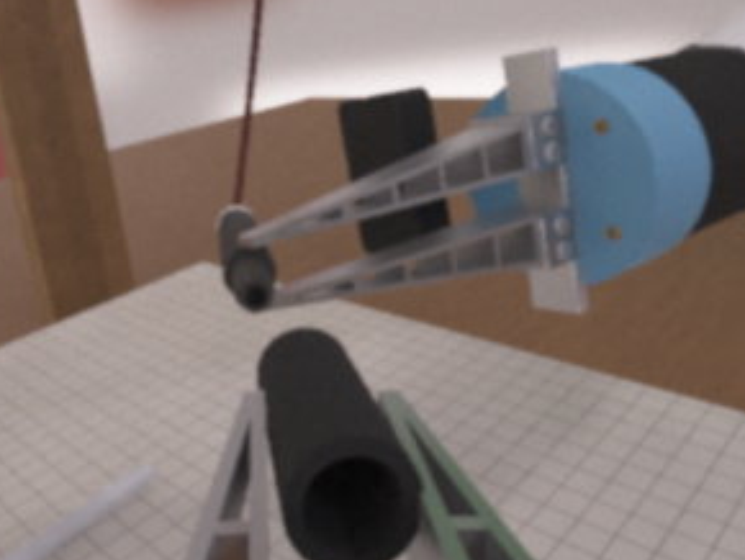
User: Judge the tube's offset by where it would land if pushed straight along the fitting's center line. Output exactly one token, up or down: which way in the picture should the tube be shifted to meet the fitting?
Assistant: down
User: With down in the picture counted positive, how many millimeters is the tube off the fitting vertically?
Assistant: -2 mm
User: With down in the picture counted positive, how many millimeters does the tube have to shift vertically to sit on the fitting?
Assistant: 2 mm
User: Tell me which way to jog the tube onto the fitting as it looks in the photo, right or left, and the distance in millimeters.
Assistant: Left, 3 millimeters
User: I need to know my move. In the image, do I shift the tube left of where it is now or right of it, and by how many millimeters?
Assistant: Left of it, 3 mm
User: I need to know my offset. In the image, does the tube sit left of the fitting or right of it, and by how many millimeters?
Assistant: Right of it, 3 mm
